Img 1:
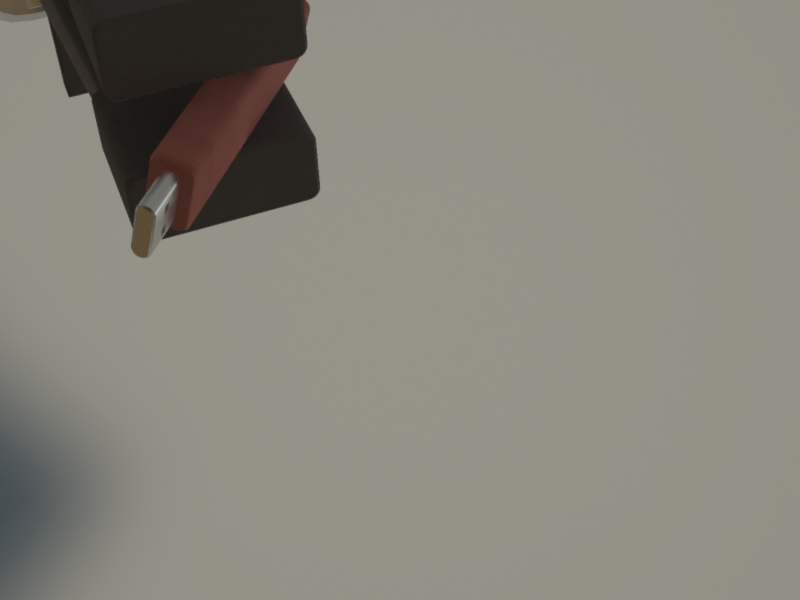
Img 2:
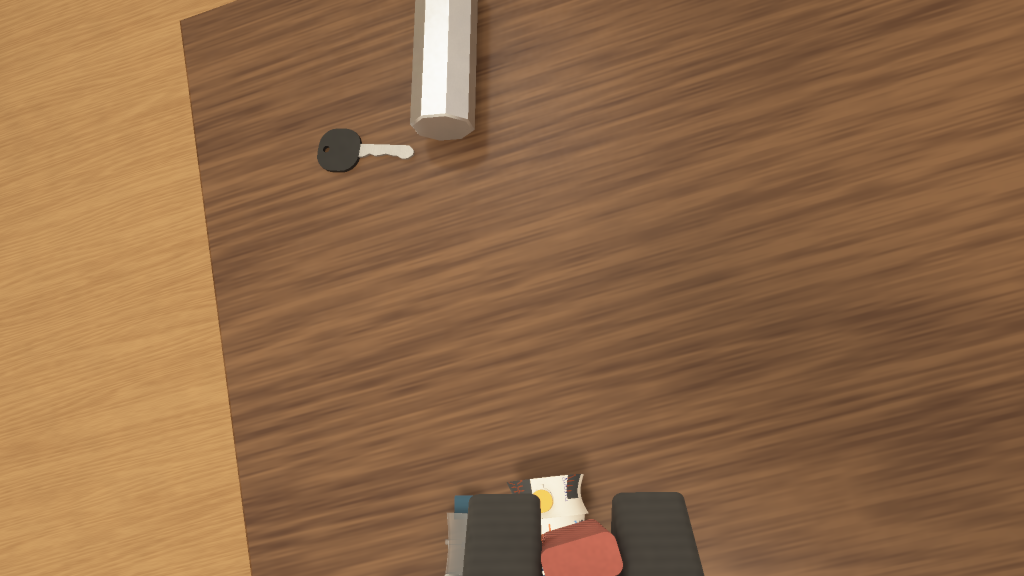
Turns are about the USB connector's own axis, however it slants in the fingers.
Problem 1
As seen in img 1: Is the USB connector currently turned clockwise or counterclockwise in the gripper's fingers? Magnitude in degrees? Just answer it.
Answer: 15.2 deg clockwise
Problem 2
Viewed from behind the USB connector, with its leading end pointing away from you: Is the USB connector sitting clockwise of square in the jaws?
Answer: No
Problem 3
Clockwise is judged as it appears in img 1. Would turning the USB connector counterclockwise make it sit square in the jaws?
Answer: Yes
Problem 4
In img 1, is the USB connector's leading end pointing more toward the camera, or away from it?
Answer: Toward
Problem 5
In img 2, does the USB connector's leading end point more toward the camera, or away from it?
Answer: Away
